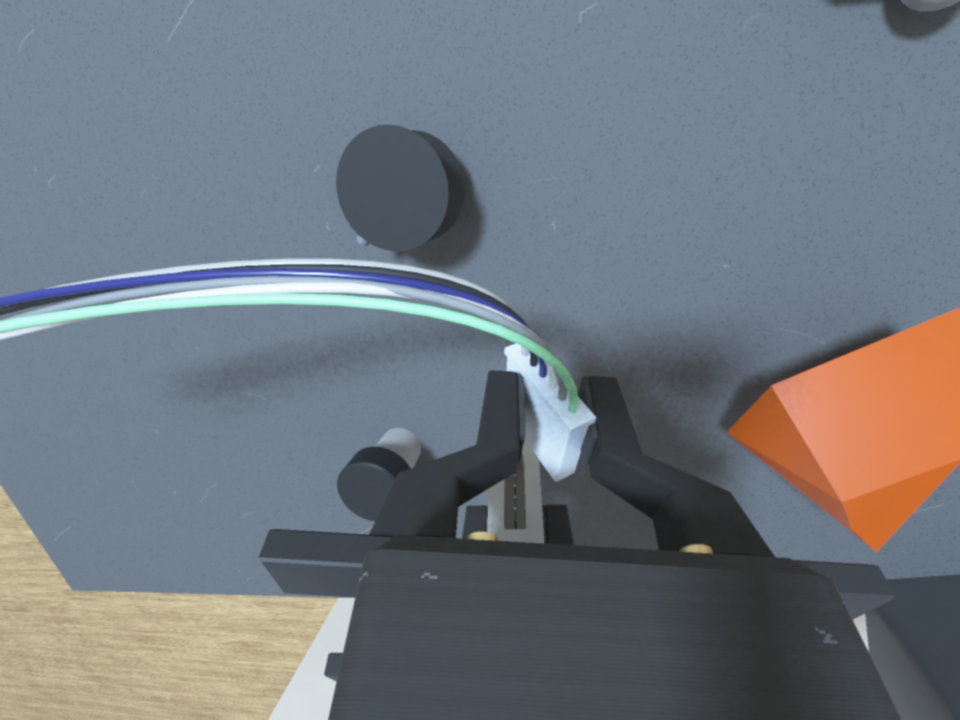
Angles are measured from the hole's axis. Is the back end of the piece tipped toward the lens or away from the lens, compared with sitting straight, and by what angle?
Toward the lens, 4°

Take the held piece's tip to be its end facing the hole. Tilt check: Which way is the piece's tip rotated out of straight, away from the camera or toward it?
The tip is rotated 4° away from the camera.

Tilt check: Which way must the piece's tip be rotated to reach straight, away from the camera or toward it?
The tip must be rotated 4° toward the camera.

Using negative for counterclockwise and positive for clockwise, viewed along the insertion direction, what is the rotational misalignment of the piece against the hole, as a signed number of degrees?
-31°

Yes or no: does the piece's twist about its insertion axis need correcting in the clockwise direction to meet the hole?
Yes

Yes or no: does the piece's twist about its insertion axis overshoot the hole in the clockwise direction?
No

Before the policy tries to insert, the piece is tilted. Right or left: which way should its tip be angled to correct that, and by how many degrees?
Right, 6 degrees

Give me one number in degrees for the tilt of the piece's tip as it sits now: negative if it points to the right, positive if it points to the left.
+6°

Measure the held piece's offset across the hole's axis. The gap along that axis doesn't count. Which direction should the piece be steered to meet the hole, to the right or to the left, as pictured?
It should be steered to the left.

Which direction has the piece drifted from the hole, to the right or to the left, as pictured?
It has drifted to the right.

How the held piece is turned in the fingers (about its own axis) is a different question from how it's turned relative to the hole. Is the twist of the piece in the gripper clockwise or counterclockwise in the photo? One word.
counterclockwise

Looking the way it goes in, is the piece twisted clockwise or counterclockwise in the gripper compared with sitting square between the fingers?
It's twisted counterclockwise in the gripper.
